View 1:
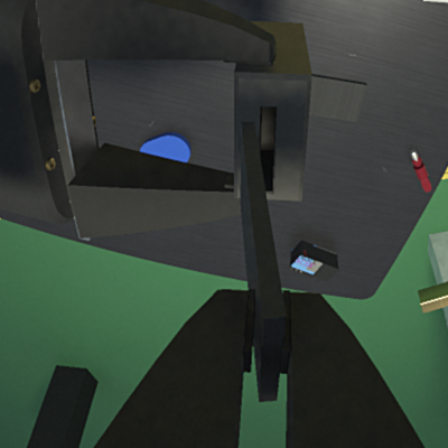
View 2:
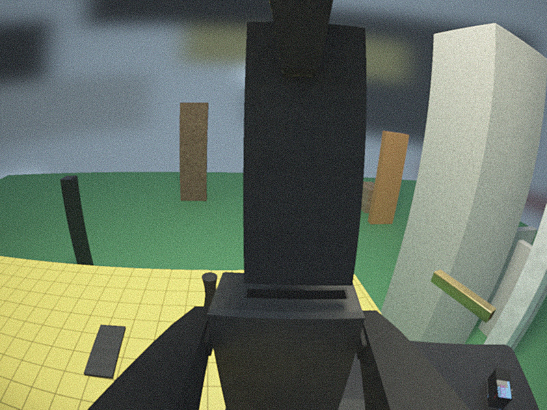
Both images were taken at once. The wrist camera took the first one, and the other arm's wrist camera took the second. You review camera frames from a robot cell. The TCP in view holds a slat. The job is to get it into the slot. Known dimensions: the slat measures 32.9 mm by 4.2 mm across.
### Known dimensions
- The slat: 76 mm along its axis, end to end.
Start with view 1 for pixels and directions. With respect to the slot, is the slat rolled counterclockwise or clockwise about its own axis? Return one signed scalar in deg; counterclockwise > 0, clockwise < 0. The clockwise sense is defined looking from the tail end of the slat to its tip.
0.0
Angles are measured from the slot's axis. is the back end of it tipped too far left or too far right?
right
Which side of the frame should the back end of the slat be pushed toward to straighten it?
Left
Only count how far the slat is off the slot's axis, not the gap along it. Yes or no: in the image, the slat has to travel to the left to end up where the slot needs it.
No
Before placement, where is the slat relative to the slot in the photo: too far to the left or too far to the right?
It's too far to the left.
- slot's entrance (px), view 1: [266, 152]
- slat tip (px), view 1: [246, 165]
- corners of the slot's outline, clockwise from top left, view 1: [260, 107], [276, 108], [272, 192], [257, 192]
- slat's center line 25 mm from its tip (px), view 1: [252, 213]
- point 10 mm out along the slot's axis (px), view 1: [266, 168]
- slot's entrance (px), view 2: [296, 293]
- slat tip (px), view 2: [298, 282]
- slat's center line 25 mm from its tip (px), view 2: [302, 202]
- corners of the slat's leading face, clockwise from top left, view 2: [245, 277], [349, 279], [352, 285], [244, 283]
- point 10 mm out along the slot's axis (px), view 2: [298, 268]
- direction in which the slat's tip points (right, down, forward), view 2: [-0.02, 0.98, 0.21]
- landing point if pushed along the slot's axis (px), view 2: [297, 305]
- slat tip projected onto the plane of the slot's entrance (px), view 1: [248, 151]
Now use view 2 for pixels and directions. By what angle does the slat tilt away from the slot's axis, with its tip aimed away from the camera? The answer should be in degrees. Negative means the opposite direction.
-7.2
